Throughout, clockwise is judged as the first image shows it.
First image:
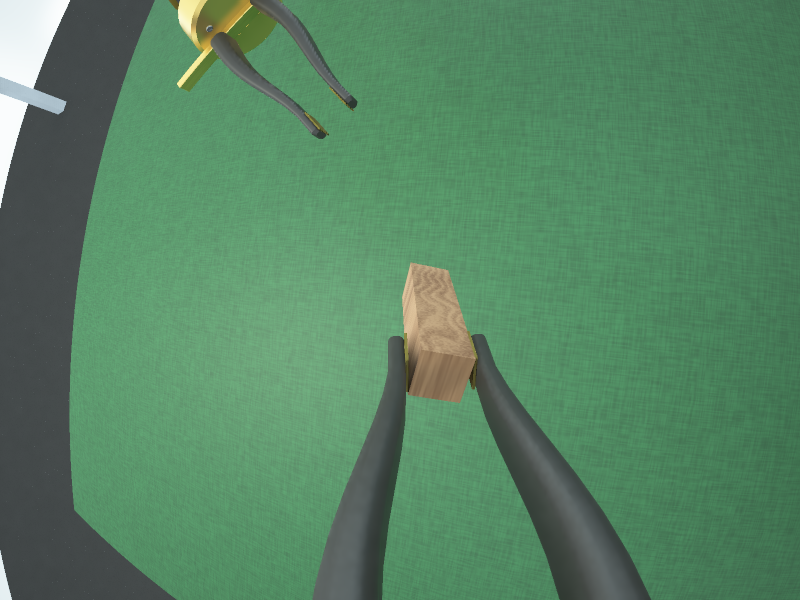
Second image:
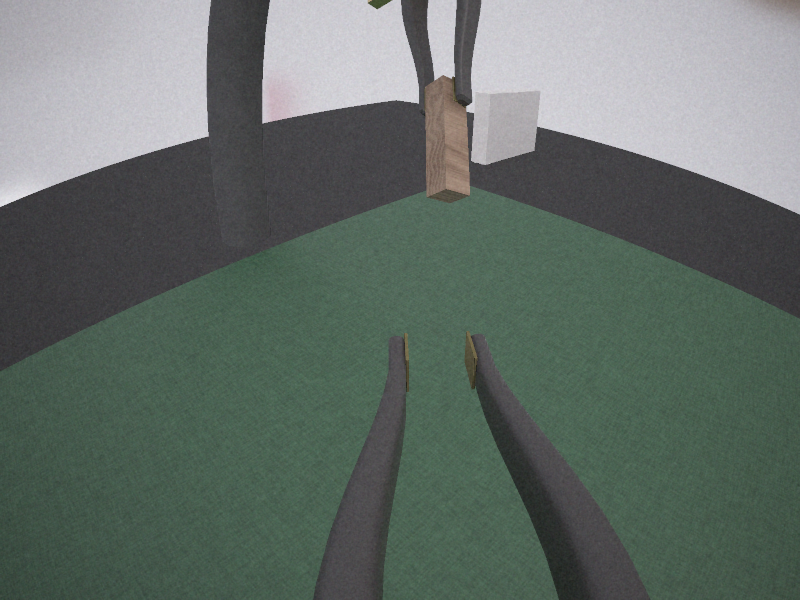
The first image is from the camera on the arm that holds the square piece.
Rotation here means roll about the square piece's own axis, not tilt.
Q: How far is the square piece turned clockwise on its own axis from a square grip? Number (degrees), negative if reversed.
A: 13
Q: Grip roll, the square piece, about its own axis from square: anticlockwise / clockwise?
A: clockwise
